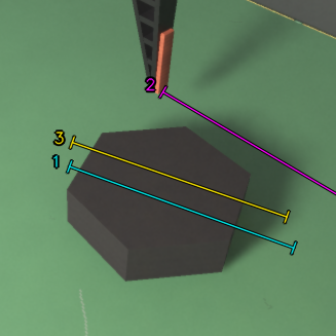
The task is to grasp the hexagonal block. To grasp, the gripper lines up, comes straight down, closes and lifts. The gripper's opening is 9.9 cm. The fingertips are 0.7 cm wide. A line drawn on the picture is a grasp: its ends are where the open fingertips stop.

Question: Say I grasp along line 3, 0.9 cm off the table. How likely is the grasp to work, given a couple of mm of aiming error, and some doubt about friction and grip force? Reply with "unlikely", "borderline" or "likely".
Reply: likely
